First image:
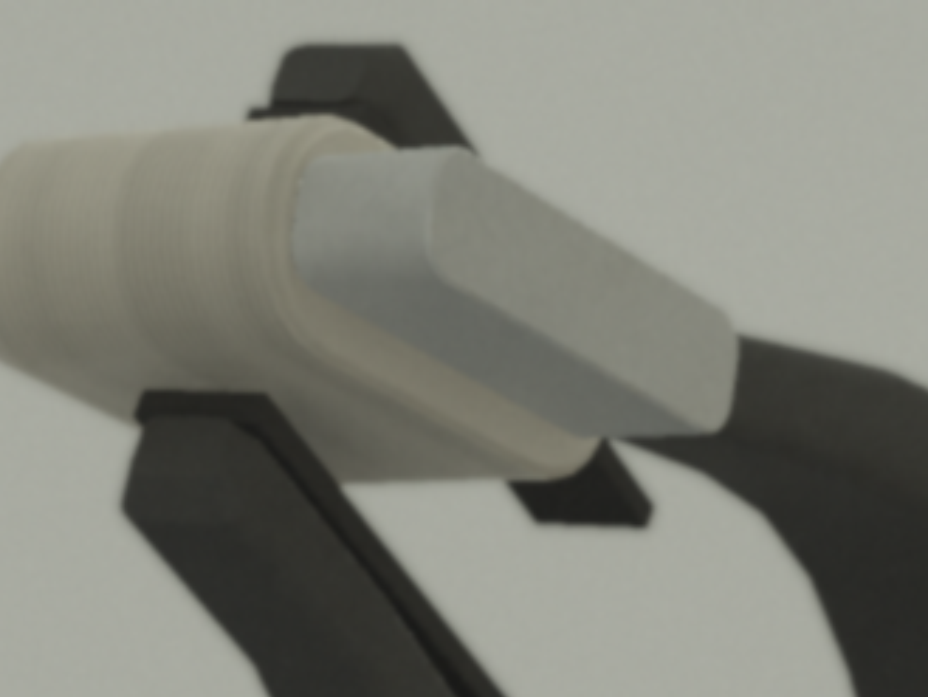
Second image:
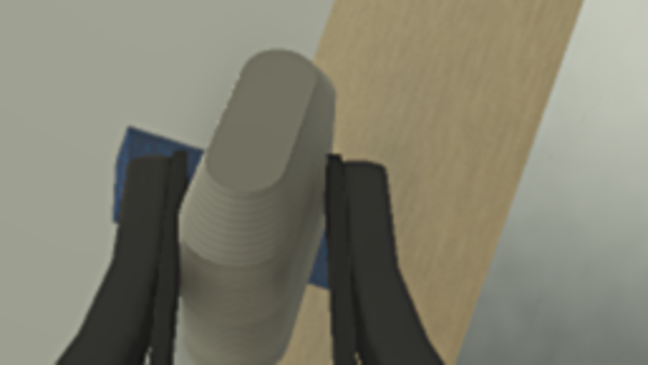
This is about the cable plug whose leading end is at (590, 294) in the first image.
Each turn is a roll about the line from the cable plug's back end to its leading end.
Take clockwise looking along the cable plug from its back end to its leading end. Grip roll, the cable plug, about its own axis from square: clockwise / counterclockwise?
Clockwise
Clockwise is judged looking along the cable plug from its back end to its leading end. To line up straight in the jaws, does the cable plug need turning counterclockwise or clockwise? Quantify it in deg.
15 deg counterclockwise
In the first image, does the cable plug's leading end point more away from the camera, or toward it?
Toward
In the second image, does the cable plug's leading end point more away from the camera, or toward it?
Away
